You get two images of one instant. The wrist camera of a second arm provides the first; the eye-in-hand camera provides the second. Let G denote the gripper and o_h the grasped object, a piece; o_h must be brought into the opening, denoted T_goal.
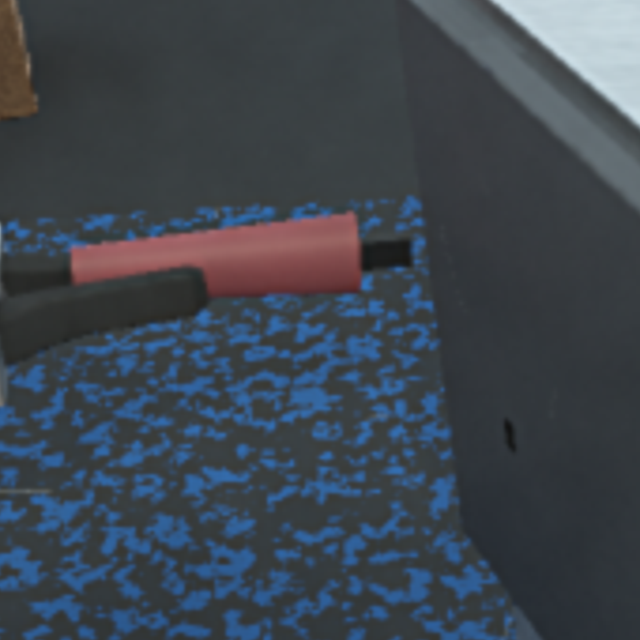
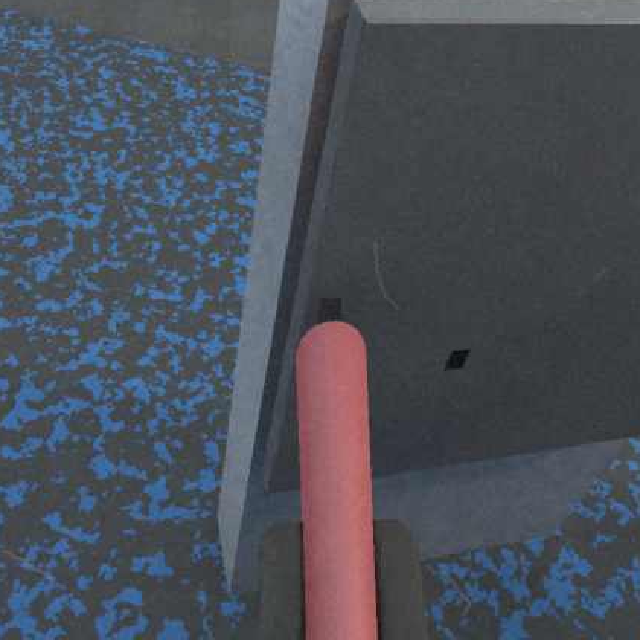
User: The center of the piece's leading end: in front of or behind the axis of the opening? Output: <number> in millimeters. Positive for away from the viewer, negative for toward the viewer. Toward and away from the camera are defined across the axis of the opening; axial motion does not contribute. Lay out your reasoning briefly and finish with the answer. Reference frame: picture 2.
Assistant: Picture 2: tip at (329, 310), opening at (457, 359)
Picture 1: tip at (410, 248), opening at (509, 435)
Let g be the gap along the axis, d the offset away from picture 2's camera, and s the offset to the right in picture 2
s ≈ -14.9 mm
In picture 2 it looks -12.0 mm out along the axis: 0.87 g + 0.49 d + 0.03 s = -12.0
In picture 1 it looks -31.2 mm across the axis (down is positive): 0.97 d + 0.23 s = -31.2
Solving: g = 2.8 mm, d = -28.6 mm
=> -28.6

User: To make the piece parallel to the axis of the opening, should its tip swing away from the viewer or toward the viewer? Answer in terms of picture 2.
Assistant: toward

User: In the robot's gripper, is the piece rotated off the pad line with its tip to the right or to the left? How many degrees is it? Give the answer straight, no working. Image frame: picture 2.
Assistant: 0°

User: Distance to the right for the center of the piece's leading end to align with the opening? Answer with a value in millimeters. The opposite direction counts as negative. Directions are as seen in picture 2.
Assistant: 14.9
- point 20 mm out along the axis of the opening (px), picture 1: (381, 479)
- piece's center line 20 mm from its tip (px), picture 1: (274, 259)
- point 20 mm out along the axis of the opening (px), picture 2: (507, 475)
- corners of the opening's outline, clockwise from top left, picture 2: (451, 351), (471, 348), (462, 368), (443, 370)
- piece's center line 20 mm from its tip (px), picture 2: (334, 439)
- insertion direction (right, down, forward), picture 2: [-0.22, -0.68, 0.70]
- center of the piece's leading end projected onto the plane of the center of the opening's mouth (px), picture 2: (323, 293)
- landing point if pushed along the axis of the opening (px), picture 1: (429, 243)
